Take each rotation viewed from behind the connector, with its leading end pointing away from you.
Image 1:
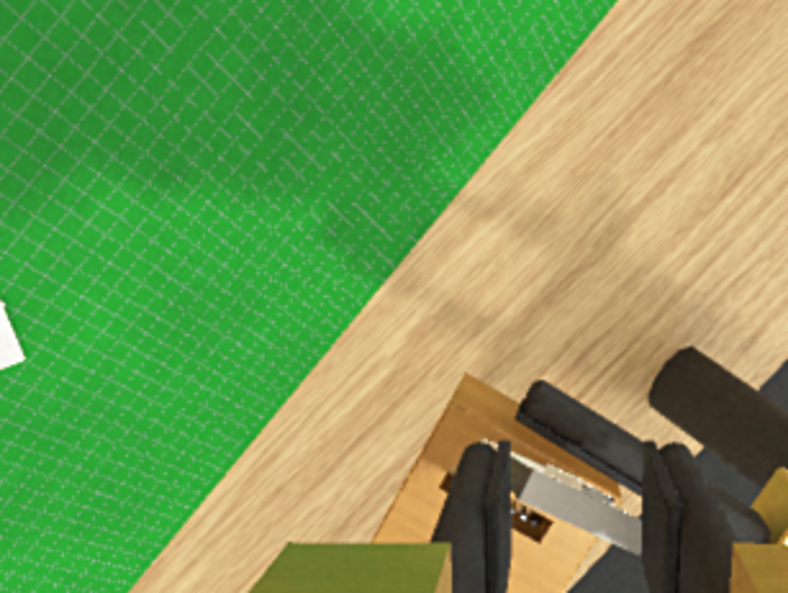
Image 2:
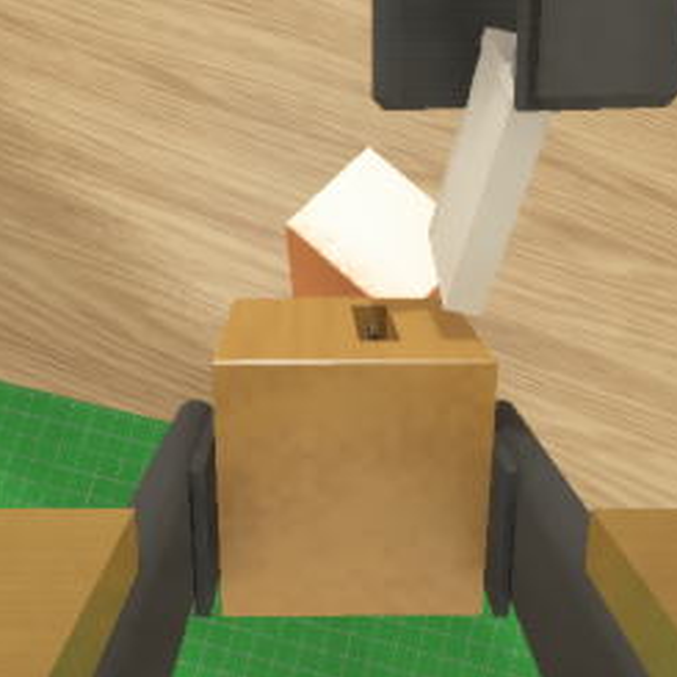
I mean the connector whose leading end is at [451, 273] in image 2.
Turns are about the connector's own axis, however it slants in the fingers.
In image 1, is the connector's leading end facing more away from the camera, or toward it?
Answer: away
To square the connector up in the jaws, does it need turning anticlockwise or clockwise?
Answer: anticlockwise
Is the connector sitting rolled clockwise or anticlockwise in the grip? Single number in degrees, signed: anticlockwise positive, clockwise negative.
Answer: -28.9
